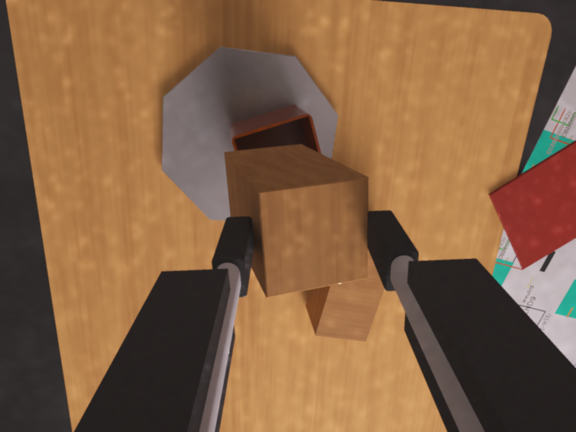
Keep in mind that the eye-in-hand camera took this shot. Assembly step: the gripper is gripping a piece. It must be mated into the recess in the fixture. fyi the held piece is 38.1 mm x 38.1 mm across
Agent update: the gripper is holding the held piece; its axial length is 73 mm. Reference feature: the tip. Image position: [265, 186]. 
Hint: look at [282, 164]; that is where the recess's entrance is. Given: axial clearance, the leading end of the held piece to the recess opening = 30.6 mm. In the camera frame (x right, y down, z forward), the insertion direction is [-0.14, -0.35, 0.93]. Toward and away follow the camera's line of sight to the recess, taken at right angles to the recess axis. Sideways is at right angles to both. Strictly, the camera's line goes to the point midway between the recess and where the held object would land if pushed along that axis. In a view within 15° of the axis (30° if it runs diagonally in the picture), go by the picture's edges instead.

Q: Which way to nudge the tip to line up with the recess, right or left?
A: Right

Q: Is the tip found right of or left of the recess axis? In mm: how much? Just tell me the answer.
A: Left, 12 mm

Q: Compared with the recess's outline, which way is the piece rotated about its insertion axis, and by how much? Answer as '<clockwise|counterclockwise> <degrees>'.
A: clockwise 13

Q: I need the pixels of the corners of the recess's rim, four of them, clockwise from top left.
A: [233, 139], [308, 115], [327, 187], [257, 209]

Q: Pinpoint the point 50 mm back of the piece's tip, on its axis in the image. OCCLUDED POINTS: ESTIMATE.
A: [296, 217]

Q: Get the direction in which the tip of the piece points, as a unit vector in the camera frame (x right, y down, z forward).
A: [-0.28, -0.30, 0.91]

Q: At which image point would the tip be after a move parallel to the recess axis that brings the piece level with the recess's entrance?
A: [260, 170]

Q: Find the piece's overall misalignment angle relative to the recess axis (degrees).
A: 9 deg
